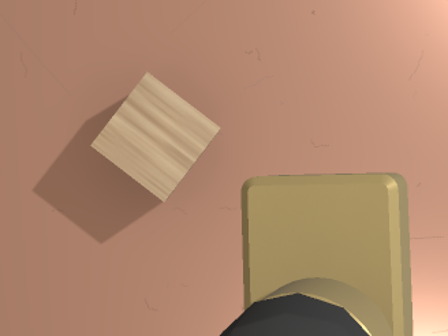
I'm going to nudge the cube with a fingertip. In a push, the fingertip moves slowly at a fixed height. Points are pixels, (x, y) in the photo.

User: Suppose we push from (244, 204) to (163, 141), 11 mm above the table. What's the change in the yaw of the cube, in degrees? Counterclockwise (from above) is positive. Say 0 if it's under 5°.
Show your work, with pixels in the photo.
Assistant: In the photo, it goes mostly left.
The center of mass is at (157, 138).
The push's line passes through the center of mass.
Pushing left, through the center of mass, slides it with almost no turn.
Answer: 0
